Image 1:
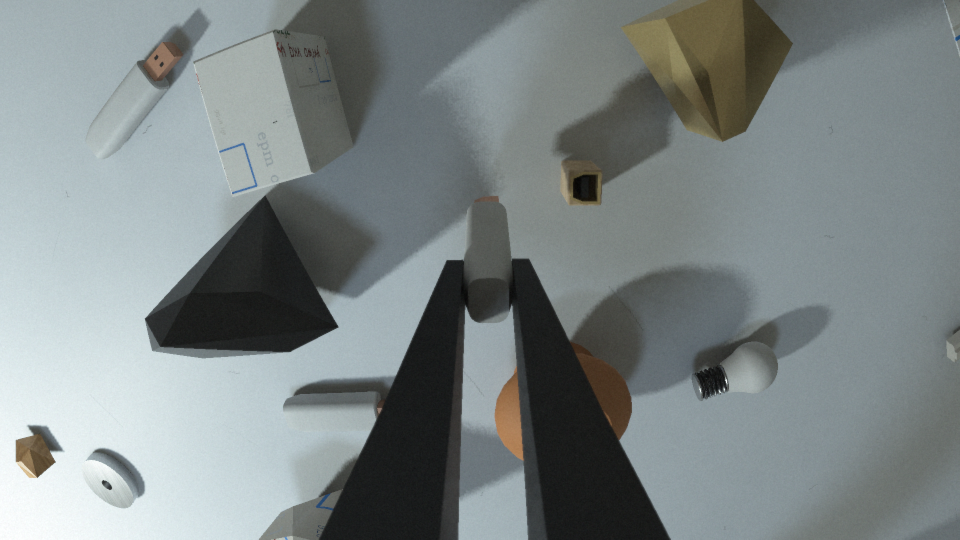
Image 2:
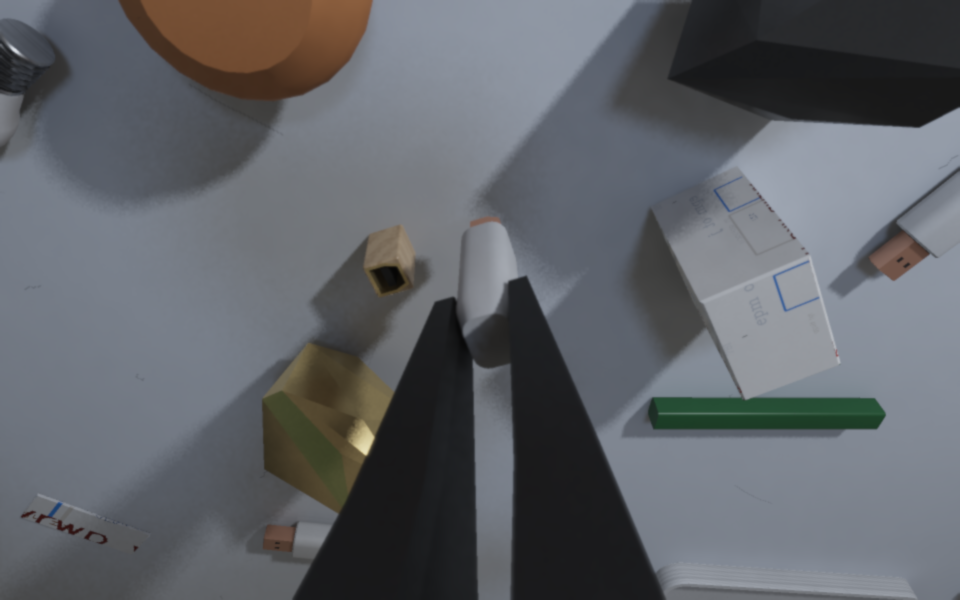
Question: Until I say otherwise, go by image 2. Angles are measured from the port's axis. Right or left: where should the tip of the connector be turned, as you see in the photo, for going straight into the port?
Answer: left
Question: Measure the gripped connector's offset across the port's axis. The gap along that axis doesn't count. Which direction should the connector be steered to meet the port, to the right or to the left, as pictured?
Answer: It should be steered to the left.
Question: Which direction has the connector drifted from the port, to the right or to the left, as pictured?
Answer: It has drifted to the right.
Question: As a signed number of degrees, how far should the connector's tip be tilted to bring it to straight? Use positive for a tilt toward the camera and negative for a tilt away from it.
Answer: +8°
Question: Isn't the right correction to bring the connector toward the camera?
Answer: No
